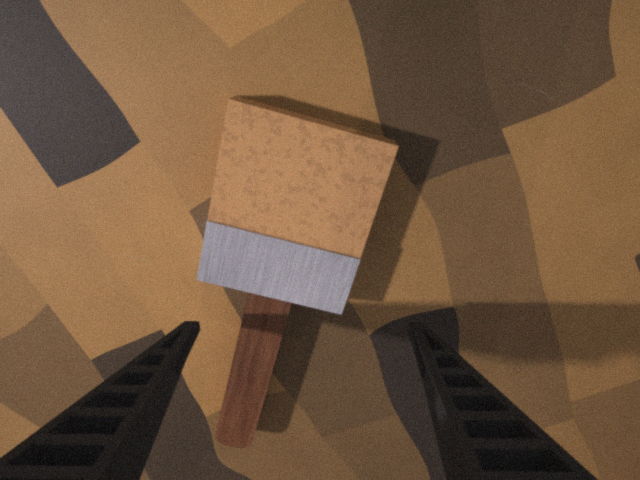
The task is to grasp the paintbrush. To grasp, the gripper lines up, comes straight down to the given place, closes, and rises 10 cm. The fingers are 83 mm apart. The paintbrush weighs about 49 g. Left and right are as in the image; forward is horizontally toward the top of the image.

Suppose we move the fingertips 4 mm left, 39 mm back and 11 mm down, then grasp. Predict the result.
It's held firmly, and lifts cleanly.
